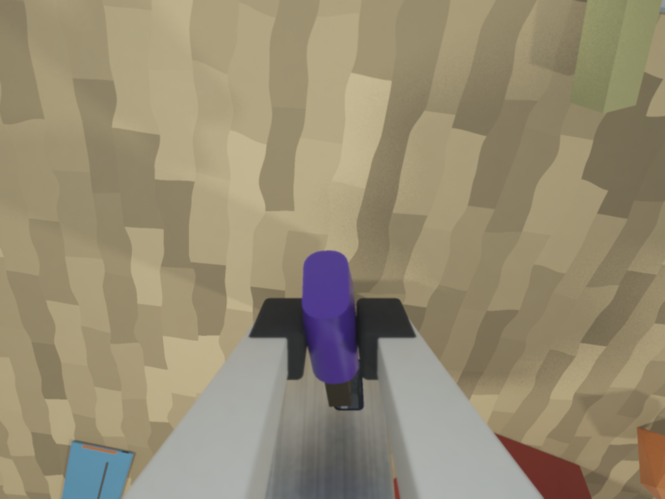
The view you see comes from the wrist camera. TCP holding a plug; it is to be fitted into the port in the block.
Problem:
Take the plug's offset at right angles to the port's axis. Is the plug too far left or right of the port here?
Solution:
left

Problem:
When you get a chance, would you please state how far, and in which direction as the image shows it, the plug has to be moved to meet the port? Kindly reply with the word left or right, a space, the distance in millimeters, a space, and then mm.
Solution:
right 1.7 mm

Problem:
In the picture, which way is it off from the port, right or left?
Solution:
left

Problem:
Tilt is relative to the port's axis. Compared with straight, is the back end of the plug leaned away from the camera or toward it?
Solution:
Toward the camera

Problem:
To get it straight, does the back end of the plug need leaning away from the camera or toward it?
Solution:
Away from the camera

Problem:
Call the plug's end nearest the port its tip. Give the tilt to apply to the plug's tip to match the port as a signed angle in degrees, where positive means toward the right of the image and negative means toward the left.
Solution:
-4°

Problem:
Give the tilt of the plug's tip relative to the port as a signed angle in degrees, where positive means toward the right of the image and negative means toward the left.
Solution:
+4°

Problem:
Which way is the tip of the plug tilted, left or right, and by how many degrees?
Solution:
Right, 4 degrees

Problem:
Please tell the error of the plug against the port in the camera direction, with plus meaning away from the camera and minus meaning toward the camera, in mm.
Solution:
-5.2 mm
